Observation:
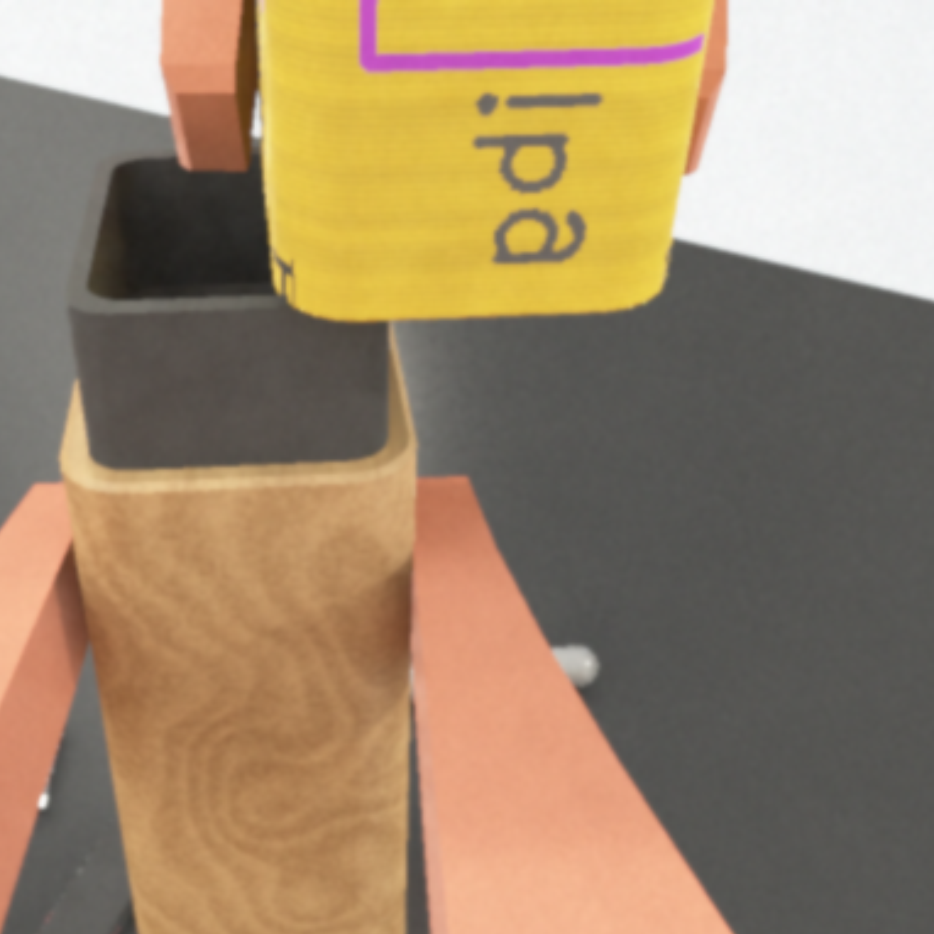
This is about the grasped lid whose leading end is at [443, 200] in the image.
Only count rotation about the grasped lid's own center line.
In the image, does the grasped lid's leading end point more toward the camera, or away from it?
Away
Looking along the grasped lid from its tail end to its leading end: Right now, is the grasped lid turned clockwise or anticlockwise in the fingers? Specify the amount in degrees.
9° anticlockwise
